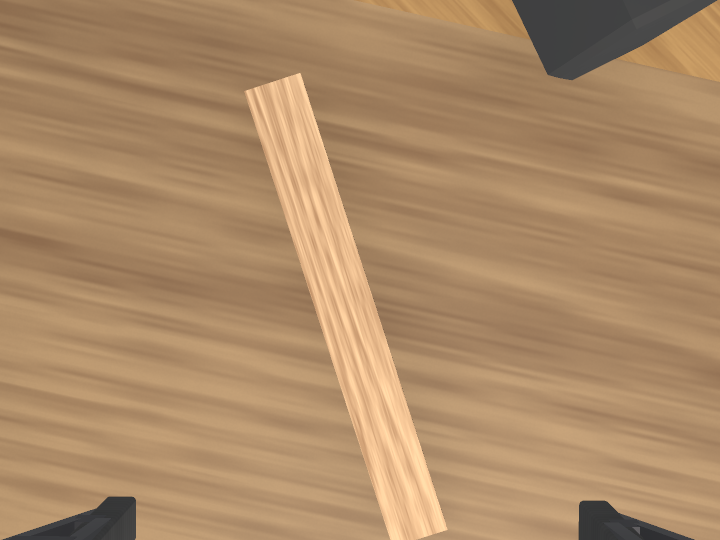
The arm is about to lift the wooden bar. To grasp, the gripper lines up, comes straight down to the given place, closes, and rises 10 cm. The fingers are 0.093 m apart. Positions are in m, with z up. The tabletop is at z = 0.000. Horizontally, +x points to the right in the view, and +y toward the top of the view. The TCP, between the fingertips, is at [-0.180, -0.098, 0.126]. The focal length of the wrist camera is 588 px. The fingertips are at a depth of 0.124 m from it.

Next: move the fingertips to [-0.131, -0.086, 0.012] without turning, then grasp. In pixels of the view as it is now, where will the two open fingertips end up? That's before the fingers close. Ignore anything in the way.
[363, 359] and [593, 361]

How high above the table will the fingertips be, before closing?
0.012 m

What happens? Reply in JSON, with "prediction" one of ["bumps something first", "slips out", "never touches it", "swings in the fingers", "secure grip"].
{"prediction": "bumps something first"}
